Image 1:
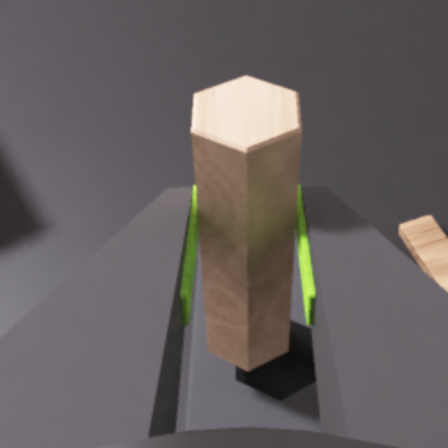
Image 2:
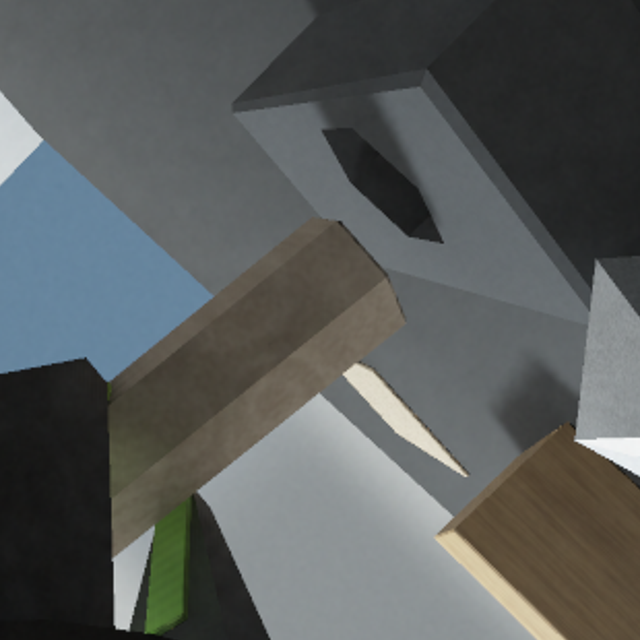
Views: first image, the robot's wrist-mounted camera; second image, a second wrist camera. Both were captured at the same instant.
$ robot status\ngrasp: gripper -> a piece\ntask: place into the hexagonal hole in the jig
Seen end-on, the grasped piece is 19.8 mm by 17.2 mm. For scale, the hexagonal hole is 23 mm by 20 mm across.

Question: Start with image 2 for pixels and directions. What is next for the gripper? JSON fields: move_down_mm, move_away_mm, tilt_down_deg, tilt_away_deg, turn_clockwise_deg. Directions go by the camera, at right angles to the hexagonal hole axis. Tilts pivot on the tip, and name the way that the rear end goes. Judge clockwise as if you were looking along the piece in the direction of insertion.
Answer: {"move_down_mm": -5.9, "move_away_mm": -2.2, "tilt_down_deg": 6, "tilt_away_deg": 2, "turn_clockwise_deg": 1}
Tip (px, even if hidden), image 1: [247, 333]
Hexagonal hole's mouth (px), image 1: [279, 356]
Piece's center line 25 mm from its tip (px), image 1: [247, 258]
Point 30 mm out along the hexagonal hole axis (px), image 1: [267, 271]
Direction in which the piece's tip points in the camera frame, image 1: [0.02, 0.70, 0.72]
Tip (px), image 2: [361, 267]
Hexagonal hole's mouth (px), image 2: [381, 185]
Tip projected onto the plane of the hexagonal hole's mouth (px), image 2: [408, 220]
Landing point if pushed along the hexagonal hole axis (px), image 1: [252, 356]
